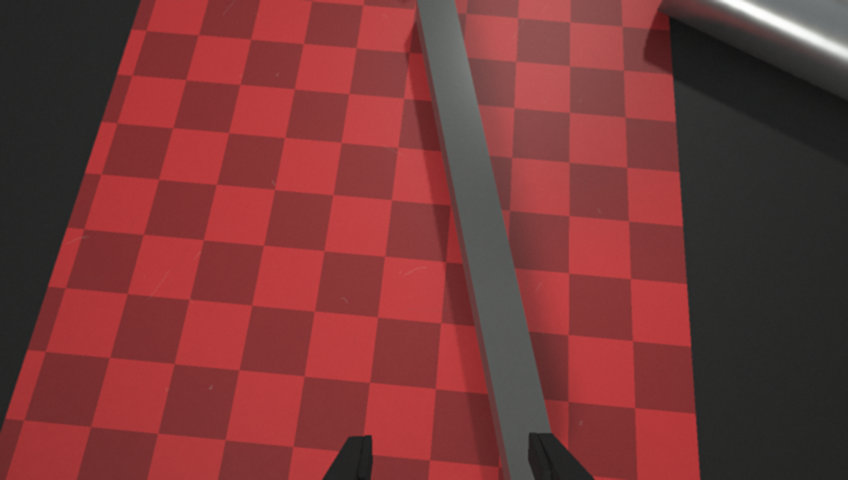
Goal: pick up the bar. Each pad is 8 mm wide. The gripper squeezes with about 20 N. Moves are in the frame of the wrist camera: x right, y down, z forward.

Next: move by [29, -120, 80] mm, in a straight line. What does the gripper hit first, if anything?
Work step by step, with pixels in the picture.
Path of the gripper's tip: [450, 446] to [510, 87]
Height above the table: 93 mm to 56 mm
Nothing is in the way.
Answer: Nothing

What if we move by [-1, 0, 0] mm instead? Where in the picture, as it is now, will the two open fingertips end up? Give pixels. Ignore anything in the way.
[370, 448] and [525, 445]

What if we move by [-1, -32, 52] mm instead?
[383, 305] and [497, 304]

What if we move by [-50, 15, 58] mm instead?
[255, 428] and [365, 426]

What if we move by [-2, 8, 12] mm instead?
[368, 459] and [511, 457]

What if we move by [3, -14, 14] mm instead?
[386, 382] and [527, 380]
